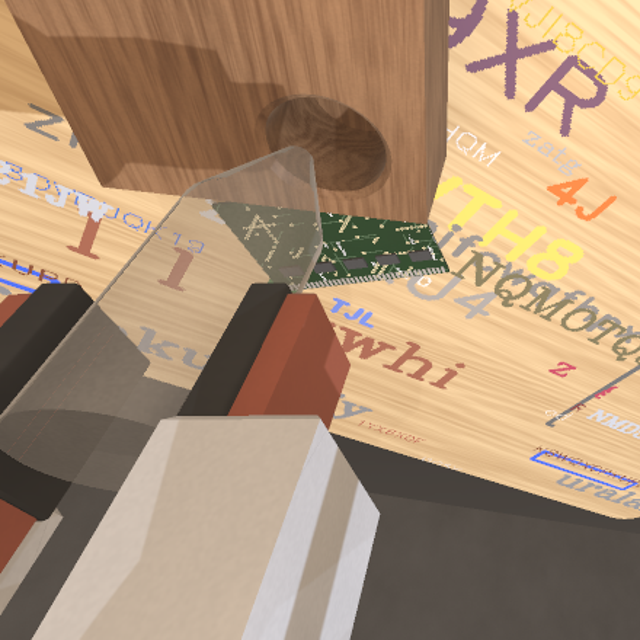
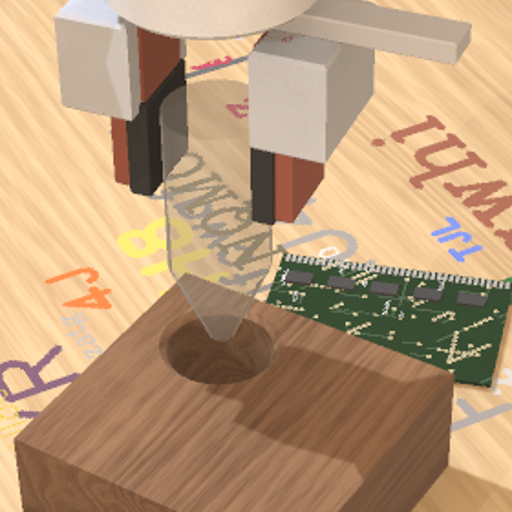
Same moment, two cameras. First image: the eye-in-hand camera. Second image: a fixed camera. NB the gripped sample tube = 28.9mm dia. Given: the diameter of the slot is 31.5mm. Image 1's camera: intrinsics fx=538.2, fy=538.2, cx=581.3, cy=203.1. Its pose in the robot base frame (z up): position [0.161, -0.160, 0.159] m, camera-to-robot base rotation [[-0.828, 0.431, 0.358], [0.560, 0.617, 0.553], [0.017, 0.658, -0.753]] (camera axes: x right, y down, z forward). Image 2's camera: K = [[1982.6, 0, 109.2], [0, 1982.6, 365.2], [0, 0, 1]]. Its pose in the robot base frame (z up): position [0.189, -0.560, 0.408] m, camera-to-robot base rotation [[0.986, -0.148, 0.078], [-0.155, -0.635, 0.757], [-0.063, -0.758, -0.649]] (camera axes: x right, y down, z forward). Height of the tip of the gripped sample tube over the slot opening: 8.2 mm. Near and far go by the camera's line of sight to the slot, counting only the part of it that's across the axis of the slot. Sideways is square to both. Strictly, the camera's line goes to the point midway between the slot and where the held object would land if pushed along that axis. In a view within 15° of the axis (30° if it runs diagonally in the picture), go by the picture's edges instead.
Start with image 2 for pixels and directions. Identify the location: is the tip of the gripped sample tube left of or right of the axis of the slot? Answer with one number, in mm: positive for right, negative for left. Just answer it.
1
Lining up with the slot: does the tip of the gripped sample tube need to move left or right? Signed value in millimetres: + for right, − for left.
-1
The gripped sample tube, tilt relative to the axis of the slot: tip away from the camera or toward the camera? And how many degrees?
0 deg
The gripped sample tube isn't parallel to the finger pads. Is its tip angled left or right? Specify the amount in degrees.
0 deg
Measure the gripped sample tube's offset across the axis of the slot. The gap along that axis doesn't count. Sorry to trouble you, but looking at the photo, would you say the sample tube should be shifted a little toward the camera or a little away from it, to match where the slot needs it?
away
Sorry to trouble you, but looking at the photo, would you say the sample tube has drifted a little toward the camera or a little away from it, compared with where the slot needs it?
toward
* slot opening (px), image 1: [324, 151]
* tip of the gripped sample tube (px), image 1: [298, 157]
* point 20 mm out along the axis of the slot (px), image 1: [296, 199]
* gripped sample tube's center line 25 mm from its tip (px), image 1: [255, 225]
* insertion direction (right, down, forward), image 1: [-0.02, -0.66, 0.75]
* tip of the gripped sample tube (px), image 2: [221, 332]
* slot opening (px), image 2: [220, 344]
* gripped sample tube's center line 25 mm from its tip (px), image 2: [219, 262]
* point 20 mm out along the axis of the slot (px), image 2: [218, 289]
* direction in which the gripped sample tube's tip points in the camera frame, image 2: [0.06, 0.76, 0.64]
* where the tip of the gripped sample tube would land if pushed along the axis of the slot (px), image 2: [222, 354]
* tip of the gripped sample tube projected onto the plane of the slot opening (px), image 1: [309, 139]
